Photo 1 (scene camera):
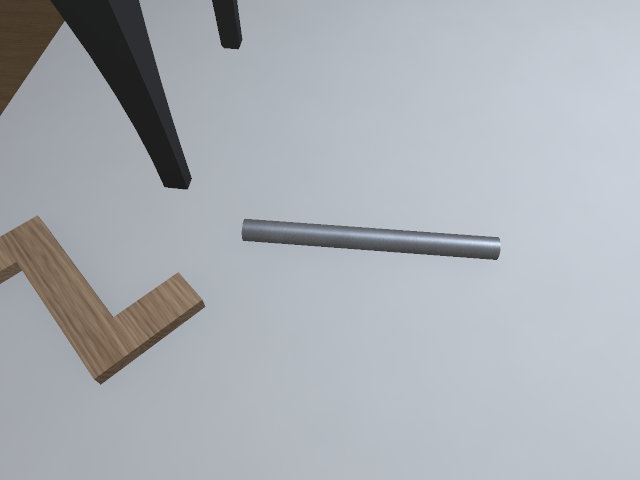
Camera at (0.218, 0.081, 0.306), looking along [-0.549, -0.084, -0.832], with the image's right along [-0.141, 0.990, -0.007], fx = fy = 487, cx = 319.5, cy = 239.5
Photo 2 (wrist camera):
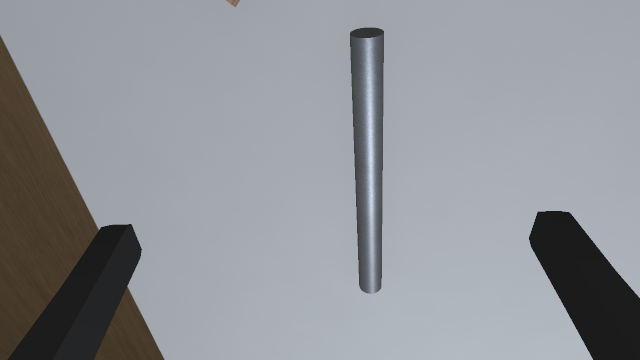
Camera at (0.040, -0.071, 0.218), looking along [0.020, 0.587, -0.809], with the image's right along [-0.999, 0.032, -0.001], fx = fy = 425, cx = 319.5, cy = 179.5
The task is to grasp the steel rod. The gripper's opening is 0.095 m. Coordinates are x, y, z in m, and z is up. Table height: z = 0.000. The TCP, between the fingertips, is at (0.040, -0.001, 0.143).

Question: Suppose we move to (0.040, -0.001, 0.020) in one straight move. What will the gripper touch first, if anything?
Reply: Nothing

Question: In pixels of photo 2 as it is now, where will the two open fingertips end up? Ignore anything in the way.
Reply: (227, 57) and (427, 49)

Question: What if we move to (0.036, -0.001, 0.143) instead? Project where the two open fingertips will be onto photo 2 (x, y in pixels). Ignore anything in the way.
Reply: (152, 236) and (549, 224)

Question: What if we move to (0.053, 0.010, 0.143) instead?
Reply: (98, 268) and (469, 258)

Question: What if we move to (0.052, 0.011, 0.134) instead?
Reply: (117, 246) and (461, 235)
